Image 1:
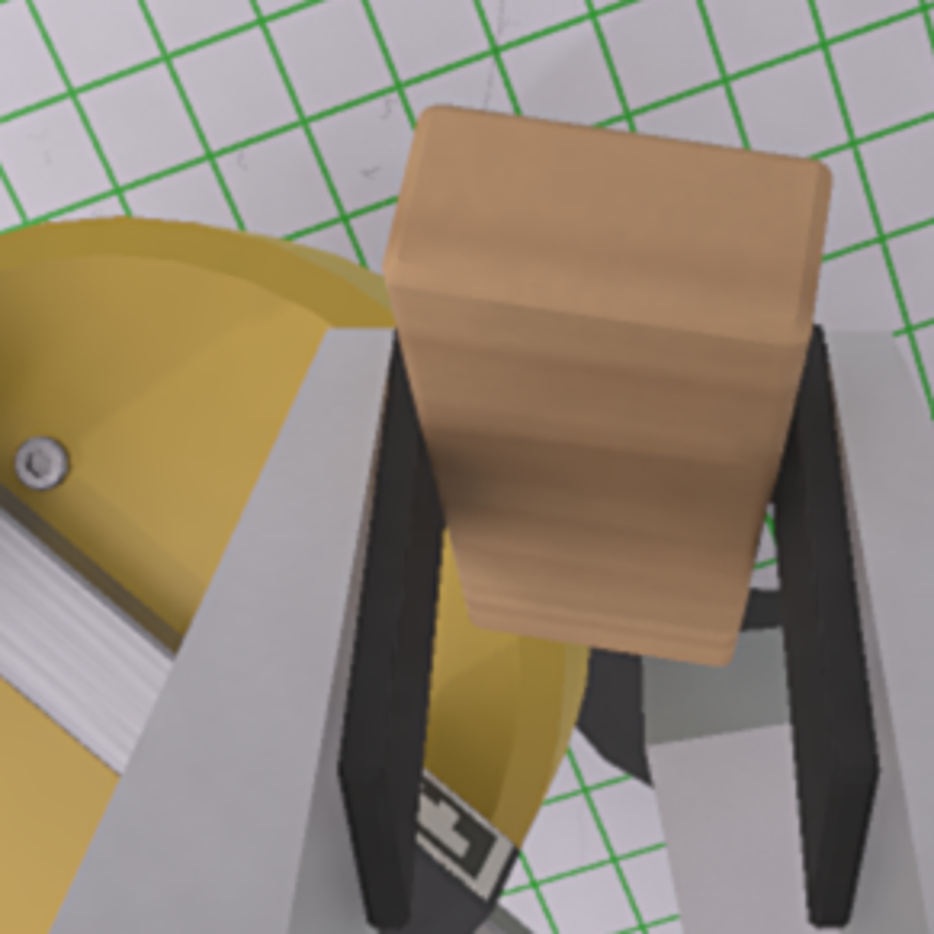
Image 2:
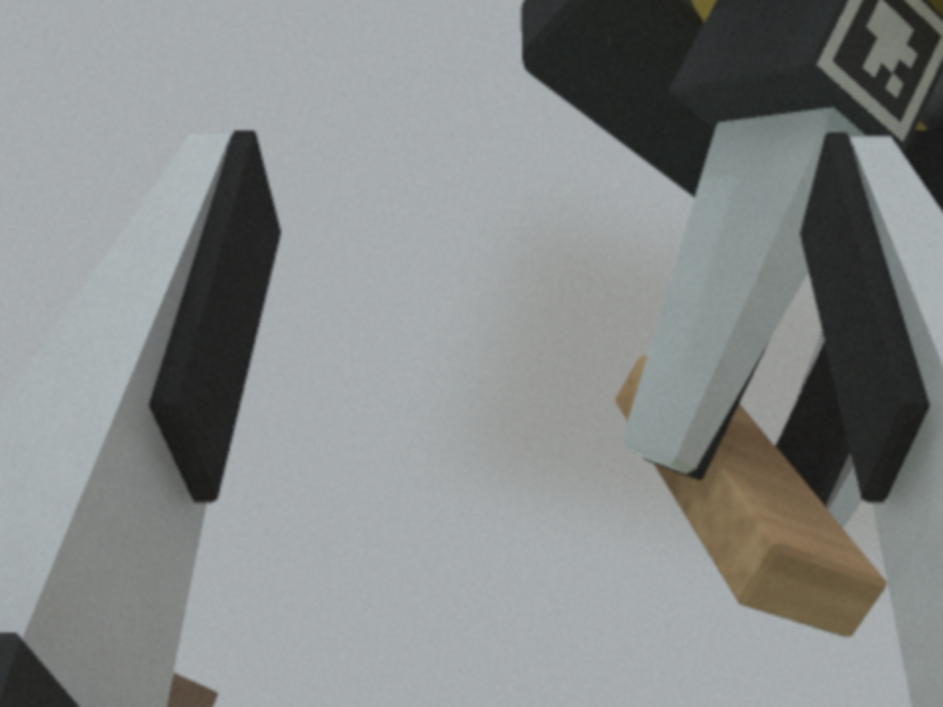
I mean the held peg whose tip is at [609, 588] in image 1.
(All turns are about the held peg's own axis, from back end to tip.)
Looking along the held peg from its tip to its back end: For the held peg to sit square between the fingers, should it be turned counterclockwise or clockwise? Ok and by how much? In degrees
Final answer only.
Clockwise, 9.5°
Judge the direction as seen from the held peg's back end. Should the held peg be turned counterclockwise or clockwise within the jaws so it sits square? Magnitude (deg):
Counterclockwise, 9.5°
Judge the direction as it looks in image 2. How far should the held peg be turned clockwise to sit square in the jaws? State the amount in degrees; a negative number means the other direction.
+9.5
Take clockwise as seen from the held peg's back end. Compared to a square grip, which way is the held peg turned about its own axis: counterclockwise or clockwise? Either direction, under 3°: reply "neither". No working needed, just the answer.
Clockwise
